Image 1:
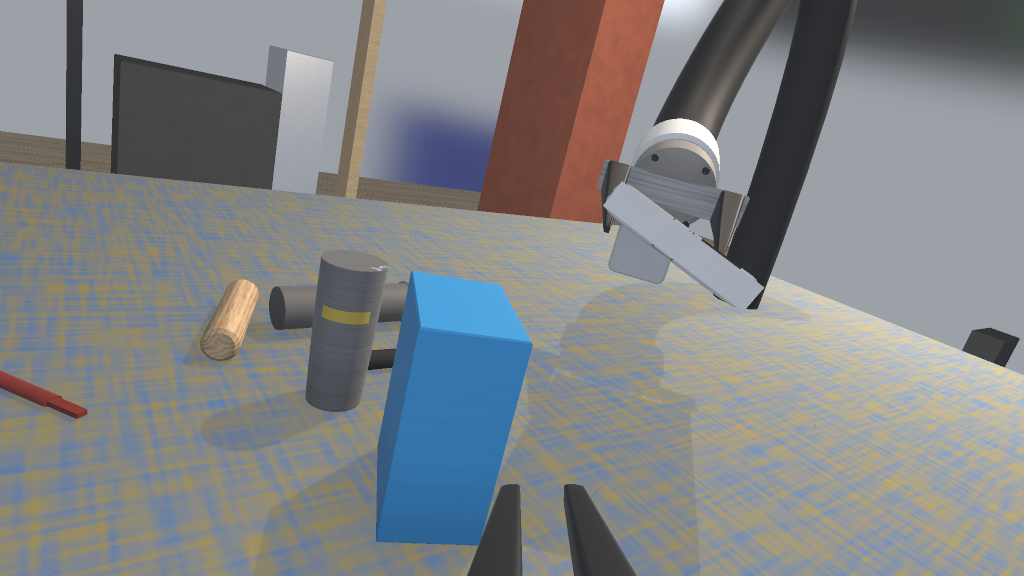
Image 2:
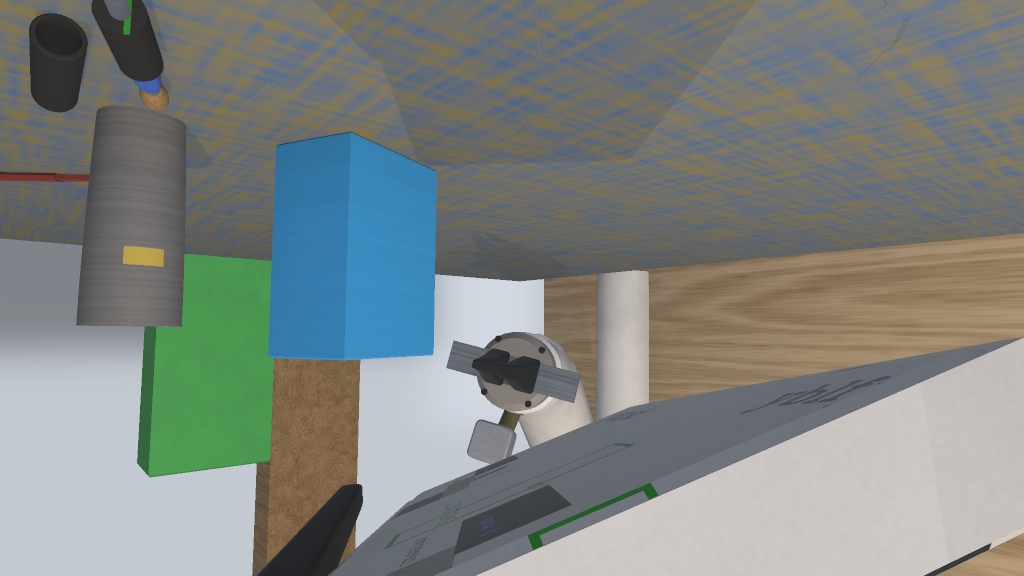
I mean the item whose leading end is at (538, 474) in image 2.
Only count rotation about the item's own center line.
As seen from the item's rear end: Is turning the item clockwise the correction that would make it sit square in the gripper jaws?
yes

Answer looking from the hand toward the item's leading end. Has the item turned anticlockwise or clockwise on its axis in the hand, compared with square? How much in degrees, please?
21 deg anticlockwise

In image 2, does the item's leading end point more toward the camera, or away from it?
away

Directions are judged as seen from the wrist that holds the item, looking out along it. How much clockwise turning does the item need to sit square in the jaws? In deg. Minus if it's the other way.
21

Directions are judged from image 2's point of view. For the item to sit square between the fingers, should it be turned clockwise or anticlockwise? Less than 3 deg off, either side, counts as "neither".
clockwise
